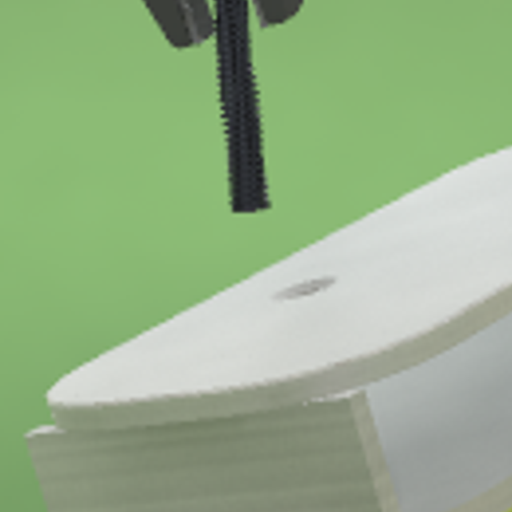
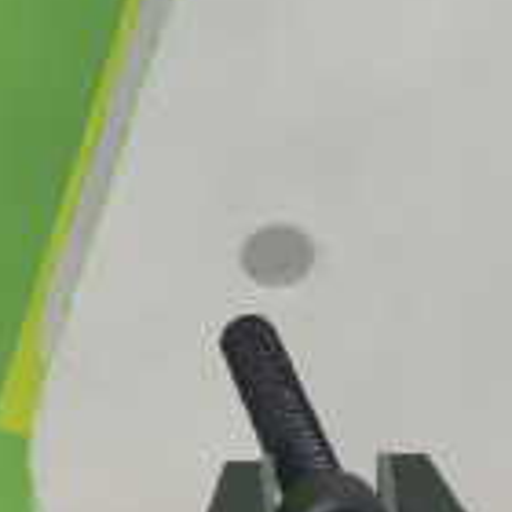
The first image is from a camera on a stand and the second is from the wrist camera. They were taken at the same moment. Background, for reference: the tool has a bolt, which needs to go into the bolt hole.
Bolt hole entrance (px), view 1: x=303, y=289
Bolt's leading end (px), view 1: x=250, y=210
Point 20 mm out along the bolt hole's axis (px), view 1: x=255, y=129
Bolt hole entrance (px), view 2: x=277, y=263
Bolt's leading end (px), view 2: x=248, y=338
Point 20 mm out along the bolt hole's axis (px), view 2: x=293, y=394
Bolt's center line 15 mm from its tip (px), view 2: x=287, y=427
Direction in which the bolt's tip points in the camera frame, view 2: [-0.14, -0.30, 0.94]
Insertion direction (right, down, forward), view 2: [0.01, -0.41, 0.91]
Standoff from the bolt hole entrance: 11 mm
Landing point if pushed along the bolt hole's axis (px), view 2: x=242, y=270
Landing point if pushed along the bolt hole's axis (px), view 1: x=276, y=296
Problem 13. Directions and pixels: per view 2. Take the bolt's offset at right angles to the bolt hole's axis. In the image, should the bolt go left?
No
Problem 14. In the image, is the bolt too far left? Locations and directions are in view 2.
Yes
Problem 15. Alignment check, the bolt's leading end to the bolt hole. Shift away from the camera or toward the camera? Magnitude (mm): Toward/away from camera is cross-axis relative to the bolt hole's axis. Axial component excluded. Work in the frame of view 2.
0 mm
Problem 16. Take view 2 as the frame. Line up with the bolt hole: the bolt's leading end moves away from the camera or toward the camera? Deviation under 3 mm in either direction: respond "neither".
neither
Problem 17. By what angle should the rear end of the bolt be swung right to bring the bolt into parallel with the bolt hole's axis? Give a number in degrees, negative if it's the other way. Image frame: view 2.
-9
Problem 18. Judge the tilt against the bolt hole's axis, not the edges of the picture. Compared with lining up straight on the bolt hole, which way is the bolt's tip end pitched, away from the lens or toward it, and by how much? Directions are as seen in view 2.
Away from the lens, 5°
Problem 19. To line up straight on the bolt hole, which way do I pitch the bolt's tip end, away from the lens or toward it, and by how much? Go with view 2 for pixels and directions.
Toward the lens, 5°
